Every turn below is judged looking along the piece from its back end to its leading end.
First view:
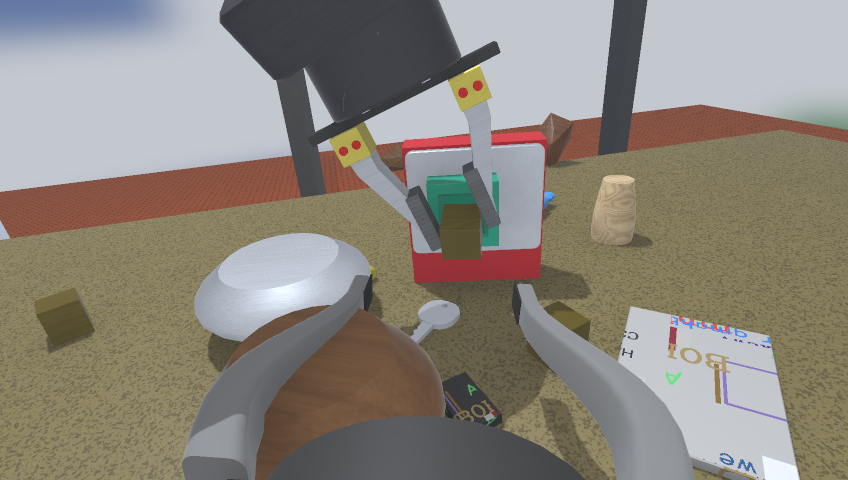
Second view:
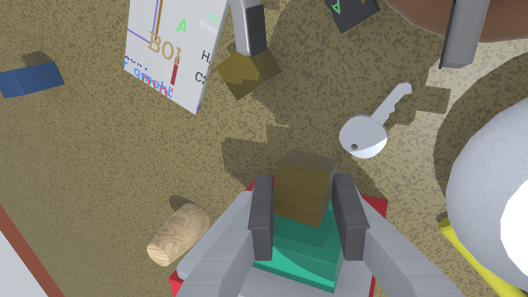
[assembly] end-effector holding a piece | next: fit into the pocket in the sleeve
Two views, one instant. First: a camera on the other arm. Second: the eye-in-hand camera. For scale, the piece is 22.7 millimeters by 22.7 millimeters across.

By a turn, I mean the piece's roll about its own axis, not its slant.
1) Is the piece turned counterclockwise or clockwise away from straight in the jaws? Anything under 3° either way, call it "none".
clockwise
